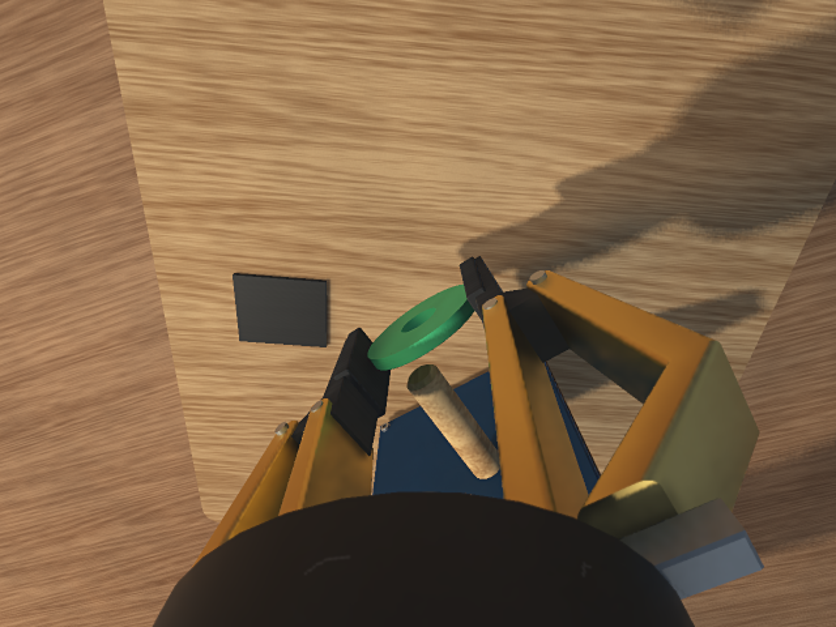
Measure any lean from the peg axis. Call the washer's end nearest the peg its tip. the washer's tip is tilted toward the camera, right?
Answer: yes

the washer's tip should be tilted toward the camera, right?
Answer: no

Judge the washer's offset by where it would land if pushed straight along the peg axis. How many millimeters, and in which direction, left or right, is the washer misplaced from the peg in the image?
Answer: 12.3 mm, right
